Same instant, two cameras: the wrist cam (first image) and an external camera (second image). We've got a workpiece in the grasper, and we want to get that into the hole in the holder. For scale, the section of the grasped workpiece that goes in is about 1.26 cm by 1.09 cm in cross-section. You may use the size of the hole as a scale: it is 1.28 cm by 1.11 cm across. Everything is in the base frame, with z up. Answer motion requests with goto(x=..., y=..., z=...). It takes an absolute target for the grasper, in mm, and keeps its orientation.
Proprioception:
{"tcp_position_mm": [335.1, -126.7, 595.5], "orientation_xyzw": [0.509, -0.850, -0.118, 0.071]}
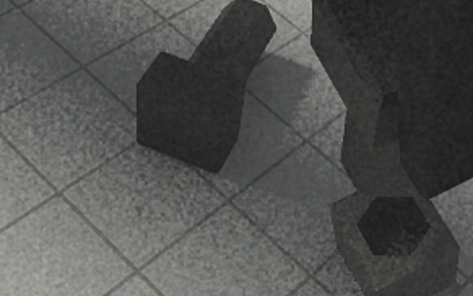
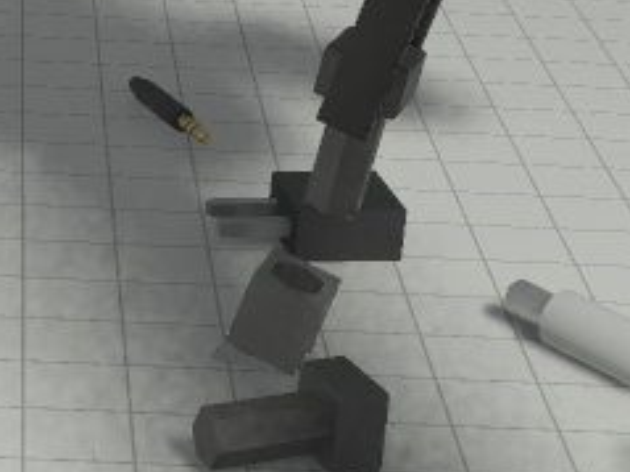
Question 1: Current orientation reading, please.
[0.509, -0.850, -0.118, 0.071]
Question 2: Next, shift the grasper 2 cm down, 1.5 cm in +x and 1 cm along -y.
goto(x=350.1, y=-136.7, z=575.5)
